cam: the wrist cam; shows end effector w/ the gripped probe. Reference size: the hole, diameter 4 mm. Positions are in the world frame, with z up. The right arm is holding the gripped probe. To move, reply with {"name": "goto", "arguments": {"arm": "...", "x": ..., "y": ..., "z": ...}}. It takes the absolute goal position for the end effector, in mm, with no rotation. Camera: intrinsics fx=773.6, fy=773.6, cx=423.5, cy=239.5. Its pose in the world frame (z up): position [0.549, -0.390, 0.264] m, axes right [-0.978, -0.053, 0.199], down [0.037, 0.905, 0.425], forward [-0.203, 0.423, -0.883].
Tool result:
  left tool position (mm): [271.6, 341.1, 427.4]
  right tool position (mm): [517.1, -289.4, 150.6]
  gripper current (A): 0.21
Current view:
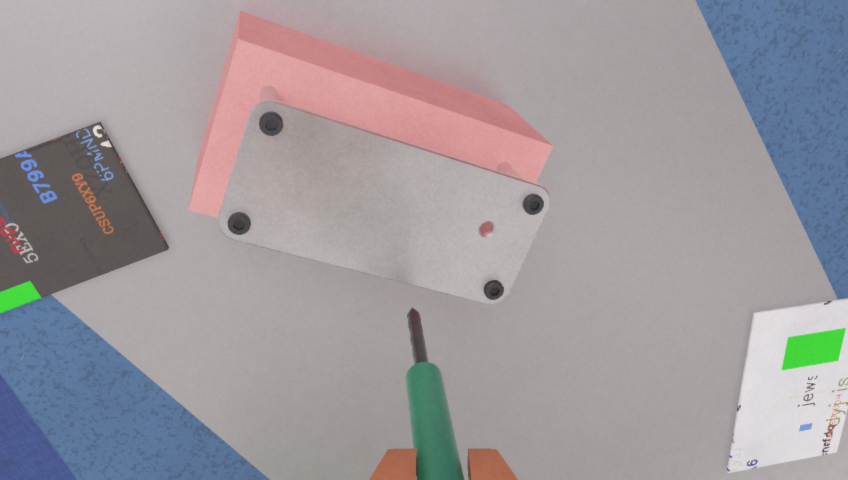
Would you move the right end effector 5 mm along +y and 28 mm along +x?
{"name": "goto", "arguments": {"arm": "right", "x": 545.1, "y": -284.4, "z": 150.6}}

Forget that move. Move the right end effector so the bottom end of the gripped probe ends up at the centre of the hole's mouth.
{"name": "goto", "arguments": {"arm": "right", "x": 496.0, "y": -311.3, "z": 146.5}}
